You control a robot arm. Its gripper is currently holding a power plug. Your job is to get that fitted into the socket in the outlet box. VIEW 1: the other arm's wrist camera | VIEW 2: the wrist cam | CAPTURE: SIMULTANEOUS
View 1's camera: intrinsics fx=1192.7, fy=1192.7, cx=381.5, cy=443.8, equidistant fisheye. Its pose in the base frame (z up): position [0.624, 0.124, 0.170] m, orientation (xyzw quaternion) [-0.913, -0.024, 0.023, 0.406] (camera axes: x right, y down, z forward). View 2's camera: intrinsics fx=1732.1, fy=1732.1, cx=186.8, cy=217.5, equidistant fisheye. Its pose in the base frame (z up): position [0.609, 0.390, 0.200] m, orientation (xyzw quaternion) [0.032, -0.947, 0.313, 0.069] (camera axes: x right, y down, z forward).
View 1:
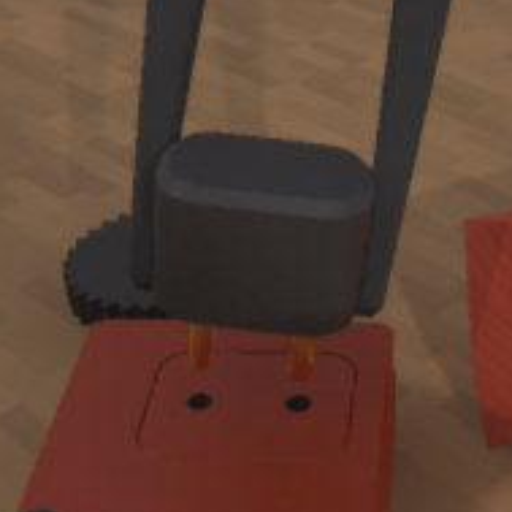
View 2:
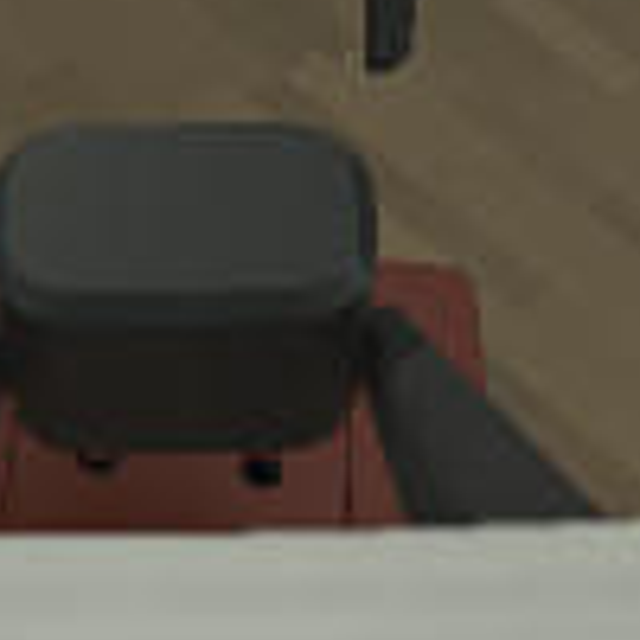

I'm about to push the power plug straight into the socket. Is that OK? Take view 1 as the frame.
No. Tilt the power plug's back end 9° left and 2° away from the camera, pivoting on its tip. Shift the power plug 0.0009 m left and 0.0014 m towards the camera. Then push it straight in.
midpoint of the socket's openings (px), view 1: (248, 402)
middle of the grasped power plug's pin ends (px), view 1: (249, 370)
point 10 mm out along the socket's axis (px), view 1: (243, 360)
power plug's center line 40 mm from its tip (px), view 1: (265, 185)
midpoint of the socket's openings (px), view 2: (180, 462)
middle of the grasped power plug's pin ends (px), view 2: (184, 446)
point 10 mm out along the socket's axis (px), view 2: (194, 419)
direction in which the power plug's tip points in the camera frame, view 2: [0.01, 0.60, 0.80]
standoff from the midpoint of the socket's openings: 0.0066 m
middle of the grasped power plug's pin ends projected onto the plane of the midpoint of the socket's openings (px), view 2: (175, 474)
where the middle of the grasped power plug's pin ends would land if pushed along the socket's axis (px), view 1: (252, 397)
